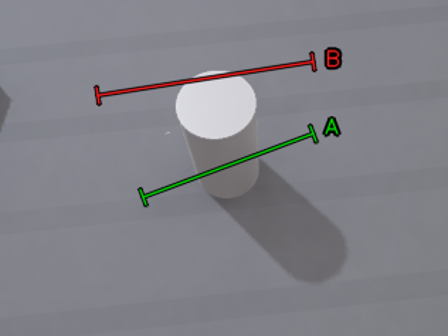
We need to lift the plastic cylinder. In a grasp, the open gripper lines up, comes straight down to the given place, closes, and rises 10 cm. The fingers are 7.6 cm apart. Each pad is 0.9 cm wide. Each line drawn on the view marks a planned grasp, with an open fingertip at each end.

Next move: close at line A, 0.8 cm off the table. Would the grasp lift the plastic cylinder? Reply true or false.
true
